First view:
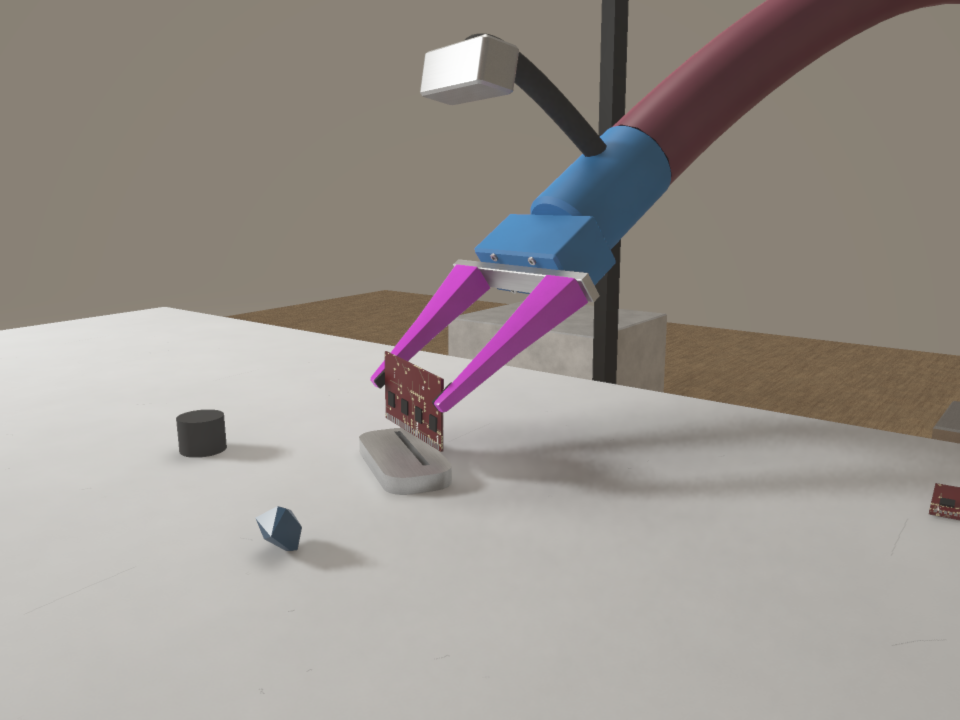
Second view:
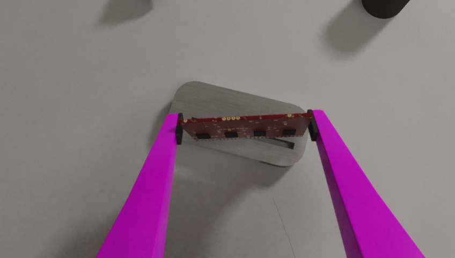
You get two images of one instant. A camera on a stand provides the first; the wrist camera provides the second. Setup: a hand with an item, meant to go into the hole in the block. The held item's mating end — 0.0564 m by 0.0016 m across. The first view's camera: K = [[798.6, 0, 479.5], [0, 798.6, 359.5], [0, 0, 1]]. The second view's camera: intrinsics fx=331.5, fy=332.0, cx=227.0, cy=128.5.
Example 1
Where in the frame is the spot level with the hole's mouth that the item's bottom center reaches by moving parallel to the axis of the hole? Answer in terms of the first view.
(413, 444)
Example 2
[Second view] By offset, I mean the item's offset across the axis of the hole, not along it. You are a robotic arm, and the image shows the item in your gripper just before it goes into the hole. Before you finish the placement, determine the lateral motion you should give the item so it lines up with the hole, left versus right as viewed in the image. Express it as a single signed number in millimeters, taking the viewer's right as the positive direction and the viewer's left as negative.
-4 mm
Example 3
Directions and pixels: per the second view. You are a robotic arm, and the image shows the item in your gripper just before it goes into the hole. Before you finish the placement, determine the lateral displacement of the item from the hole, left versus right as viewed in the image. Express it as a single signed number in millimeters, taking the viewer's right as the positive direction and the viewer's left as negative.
+4 mm
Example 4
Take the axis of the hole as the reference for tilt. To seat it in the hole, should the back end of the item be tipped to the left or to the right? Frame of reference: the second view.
right
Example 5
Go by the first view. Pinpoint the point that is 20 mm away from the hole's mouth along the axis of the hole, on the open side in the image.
(409, 411)
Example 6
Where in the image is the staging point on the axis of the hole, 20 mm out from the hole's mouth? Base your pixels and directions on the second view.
(242, 125)
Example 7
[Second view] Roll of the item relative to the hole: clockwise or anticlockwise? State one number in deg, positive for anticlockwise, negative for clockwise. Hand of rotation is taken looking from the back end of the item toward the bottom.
16
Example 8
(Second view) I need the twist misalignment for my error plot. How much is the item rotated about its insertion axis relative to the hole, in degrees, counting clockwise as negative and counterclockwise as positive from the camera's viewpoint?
16°
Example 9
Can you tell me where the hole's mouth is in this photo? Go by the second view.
(241, 133)
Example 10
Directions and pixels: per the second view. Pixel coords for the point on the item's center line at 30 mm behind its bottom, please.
(245, 123)
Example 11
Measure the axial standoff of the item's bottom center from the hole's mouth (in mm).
6 mm
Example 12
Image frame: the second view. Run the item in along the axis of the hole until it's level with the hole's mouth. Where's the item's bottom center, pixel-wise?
(248, 139)
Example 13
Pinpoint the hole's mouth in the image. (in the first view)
(410, 447)
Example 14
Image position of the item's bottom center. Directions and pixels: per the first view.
(413, 434)
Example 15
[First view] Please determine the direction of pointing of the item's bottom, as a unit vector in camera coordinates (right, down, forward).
[-0.02, 0.95, 0.31]
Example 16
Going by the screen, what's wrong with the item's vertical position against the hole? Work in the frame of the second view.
It's low
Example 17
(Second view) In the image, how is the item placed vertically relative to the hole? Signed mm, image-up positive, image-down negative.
-4 mm
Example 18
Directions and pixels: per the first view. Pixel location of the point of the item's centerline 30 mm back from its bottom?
(412, 382)
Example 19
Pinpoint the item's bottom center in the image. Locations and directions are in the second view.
(248, 137)
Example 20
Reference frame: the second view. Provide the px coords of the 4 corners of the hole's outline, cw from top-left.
(191, 117), (294, 142), (293, 149), (190, 123)
